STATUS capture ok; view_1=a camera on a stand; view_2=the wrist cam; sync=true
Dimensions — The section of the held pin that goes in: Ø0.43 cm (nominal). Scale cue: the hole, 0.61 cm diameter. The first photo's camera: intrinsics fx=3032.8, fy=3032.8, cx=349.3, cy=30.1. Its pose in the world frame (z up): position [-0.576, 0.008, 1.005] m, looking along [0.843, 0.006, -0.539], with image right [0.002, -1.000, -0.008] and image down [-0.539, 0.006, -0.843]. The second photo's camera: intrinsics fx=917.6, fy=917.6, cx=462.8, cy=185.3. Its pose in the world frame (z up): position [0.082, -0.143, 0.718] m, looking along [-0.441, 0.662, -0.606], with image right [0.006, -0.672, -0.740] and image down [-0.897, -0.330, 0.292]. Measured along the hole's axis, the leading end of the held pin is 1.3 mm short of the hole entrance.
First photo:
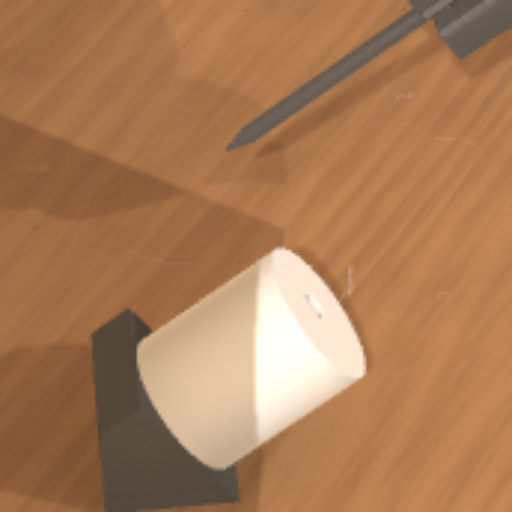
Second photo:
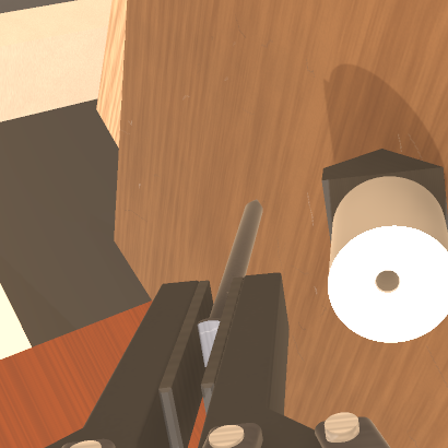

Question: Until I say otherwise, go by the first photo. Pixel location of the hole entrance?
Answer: (314, 305)

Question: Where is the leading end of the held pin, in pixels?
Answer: (225, 150)

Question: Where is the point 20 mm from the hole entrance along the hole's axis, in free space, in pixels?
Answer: (387, 256)

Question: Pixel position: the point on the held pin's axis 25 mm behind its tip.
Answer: (314, 88)

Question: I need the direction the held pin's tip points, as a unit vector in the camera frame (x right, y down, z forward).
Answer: [-0.80, 0.56, 0.23]

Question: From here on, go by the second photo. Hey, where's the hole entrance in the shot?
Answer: (387, 281)

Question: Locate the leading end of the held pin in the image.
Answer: (256, 200)

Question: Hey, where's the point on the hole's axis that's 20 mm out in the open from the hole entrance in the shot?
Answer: (389, 318)

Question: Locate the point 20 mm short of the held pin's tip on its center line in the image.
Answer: (247, 231)

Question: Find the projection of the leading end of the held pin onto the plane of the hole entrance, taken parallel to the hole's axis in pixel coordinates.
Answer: (257, 198)

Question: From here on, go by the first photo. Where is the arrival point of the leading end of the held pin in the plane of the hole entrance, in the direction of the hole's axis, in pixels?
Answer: (221, 153)

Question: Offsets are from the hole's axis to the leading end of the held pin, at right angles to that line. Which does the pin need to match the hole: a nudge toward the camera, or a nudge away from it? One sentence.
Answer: It needs a nudge toward the camera.

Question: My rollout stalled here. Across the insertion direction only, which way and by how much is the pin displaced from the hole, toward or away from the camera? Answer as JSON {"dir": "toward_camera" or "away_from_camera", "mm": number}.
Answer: {"dir": "away_from_camera", "mm": 6}

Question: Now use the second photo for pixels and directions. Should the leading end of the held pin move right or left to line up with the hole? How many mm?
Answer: 35 mm right

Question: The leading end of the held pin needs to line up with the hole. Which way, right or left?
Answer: Right
